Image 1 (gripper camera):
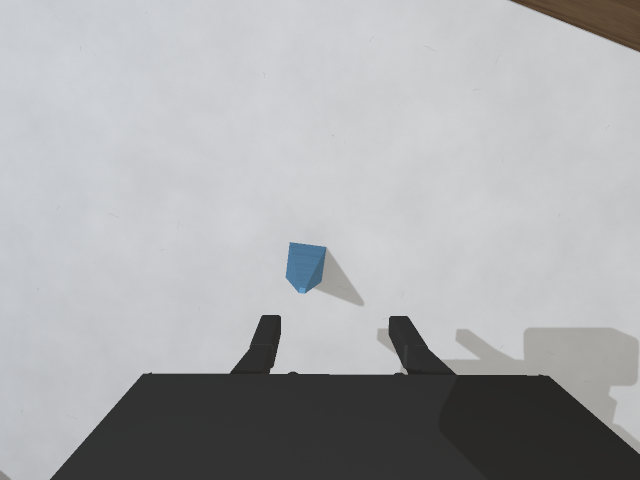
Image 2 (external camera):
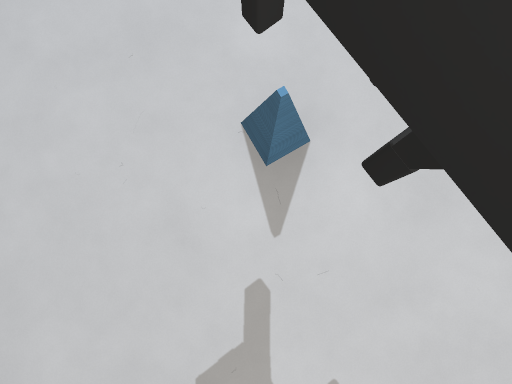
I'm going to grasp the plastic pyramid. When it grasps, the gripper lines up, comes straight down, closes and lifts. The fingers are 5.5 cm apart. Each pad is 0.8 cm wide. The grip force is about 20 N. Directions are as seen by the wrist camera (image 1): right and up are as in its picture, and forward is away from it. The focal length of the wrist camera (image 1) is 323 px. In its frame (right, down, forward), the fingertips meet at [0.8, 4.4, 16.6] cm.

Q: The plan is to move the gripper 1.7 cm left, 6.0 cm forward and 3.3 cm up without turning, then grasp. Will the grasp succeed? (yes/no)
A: no
